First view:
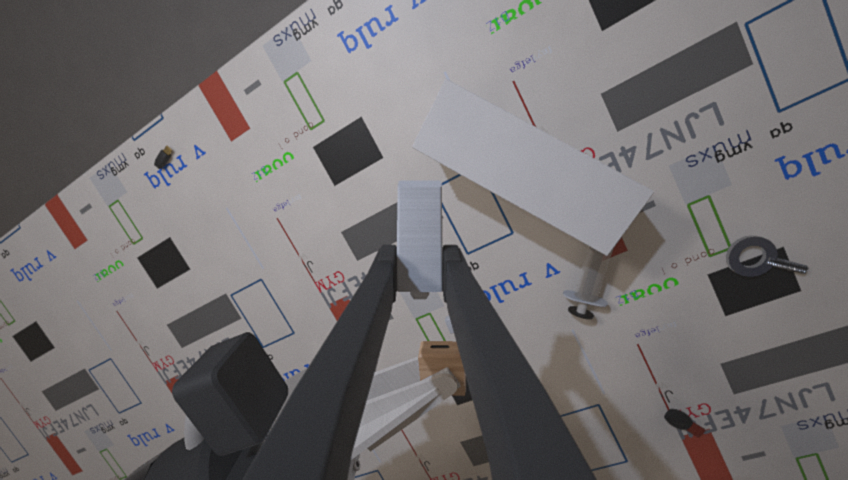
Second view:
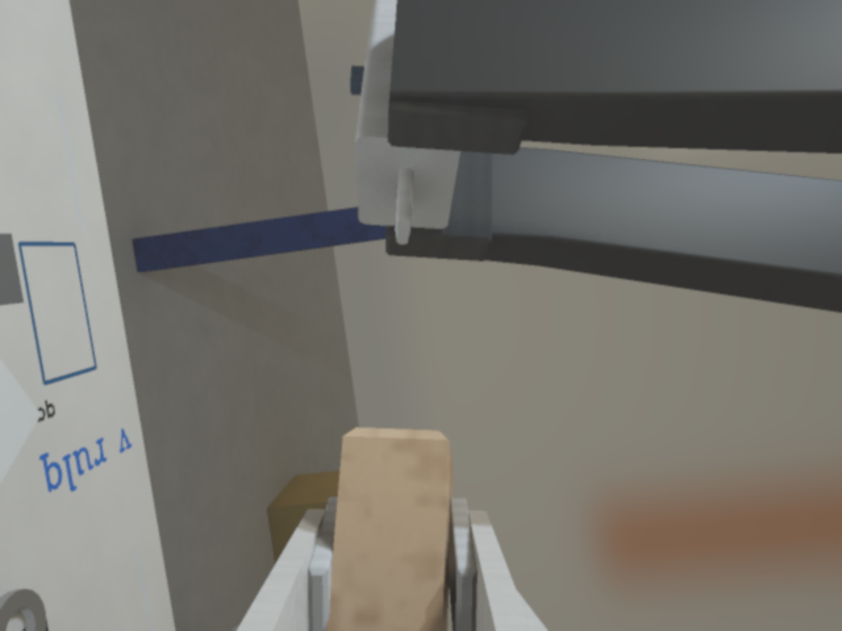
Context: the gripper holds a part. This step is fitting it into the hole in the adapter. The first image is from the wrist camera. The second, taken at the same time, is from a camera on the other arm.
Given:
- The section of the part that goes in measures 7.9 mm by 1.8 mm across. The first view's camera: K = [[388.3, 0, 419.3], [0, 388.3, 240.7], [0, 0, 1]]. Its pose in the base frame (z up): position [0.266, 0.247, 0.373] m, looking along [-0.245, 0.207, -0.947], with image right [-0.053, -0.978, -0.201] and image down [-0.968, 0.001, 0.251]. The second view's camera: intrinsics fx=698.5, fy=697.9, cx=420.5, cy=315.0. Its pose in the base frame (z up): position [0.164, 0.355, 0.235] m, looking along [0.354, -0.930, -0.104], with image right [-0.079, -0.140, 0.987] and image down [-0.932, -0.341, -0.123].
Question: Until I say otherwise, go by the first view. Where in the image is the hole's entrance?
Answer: [439, 346]
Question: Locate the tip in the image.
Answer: [419, 298]
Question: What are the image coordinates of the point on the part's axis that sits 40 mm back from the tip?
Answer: [419, 206]
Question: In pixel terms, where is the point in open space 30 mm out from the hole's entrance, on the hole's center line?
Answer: [435, 285]
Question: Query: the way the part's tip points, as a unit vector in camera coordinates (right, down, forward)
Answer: [0.00, 0.93, 0.36]
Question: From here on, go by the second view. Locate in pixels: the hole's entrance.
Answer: [400, 441]
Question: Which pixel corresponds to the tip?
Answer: [402, 231]
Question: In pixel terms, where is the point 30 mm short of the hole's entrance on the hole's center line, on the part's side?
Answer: [413, 214]
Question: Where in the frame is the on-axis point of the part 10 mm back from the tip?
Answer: [406, 163]
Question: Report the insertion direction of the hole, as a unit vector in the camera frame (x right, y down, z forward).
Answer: [-0.05, 0.94, -0.34]
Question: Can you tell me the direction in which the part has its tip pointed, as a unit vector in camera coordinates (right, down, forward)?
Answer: [-0.04, 0.91, -0.41]
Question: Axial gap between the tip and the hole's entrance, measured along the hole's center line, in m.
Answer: 0.0239 m
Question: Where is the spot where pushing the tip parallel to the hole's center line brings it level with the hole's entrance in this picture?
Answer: [390, 430]
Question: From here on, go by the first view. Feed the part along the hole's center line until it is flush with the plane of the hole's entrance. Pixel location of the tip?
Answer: [424, 346]
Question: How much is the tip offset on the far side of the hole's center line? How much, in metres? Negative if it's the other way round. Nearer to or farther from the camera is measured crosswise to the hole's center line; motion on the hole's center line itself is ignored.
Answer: 0.0014
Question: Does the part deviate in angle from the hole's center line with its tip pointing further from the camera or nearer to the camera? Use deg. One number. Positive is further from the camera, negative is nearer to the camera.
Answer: 0
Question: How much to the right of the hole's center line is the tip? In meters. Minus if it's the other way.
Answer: -0.0069
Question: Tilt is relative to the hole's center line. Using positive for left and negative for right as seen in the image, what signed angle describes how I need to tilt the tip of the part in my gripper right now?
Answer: -5°
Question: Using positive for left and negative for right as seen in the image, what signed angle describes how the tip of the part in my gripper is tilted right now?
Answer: 5°
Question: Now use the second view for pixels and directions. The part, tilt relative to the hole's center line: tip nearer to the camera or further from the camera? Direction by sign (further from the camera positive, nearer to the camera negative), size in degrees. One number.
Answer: -5
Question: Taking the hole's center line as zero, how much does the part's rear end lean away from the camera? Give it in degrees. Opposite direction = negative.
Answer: 5
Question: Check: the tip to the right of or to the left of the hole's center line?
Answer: left
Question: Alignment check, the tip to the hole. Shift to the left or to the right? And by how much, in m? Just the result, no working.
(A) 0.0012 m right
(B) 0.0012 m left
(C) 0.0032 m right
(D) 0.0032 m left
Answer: A
